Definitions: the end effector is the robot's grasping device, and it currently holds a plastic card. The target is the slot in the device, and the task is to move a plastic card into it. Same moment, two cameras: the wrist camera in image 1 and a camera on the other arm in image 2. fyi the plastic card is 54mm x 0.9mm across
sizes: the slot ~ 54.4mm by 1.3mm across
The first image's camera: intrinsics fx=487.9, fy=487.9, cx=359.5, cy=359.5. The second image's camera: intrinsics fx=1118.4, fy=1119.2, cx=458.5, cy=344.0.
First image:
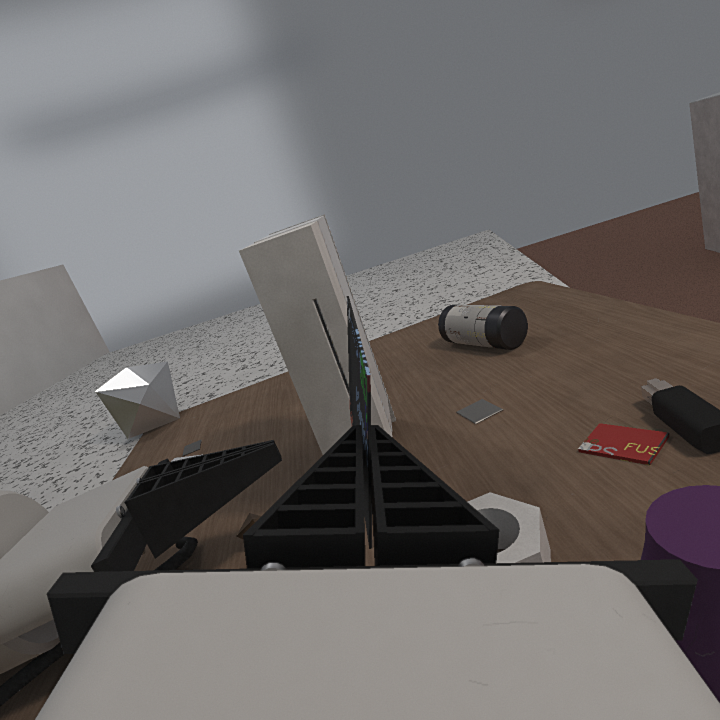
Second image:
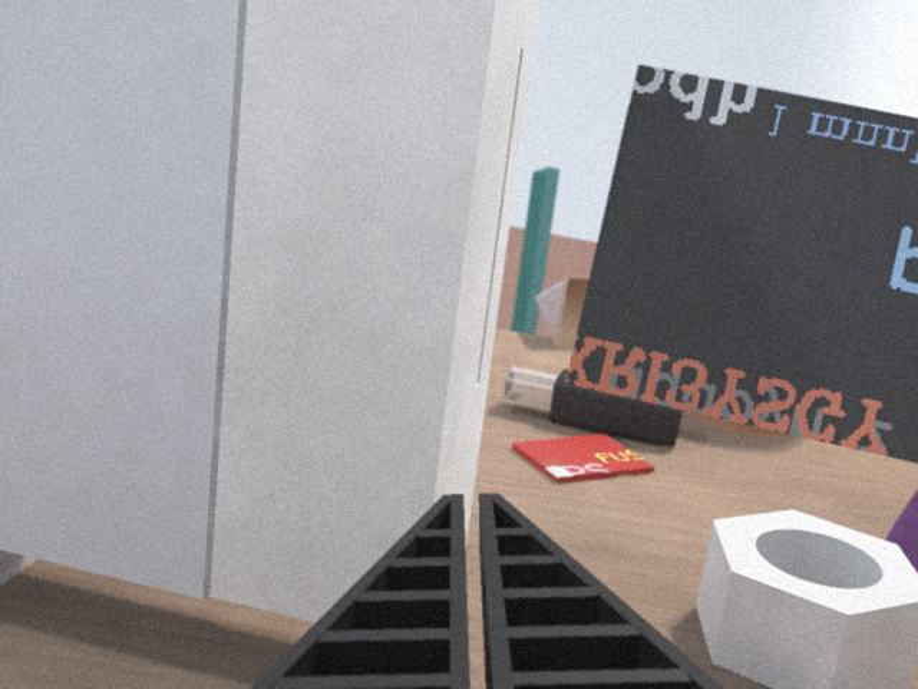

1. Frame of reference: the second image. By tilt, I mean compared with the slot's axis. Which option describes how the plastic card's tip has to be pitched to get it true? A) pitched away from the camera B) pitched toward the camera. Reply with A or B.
A

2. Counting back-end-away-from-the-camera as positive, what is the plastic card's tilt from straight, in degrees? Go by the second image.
4 degrees

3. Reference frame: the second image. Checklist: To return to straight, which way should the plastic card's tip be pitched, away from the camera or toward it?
The tip should be pitched 4° away from the camera.

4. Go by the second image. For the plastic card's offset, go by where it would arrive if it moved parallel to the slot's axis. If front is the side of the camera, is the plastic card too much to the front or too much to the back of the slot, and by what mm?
Too much to the back, 7.3 mm.

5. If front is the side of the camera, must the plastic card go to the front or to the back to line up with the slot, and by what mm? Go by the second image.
To the front, 7.3 mm.

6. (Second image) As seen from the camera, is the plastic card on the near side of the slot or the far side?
far

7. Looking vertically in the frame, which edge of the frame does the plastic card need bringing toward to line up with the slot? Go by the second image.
The bottom edge

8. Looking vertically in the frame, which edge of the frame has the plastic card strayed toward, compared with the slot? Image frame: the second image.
The top edge

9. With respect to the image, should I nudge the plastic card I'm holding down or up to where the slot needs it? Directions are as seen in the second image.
down

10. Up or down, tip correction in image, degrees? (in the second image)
Down 3°
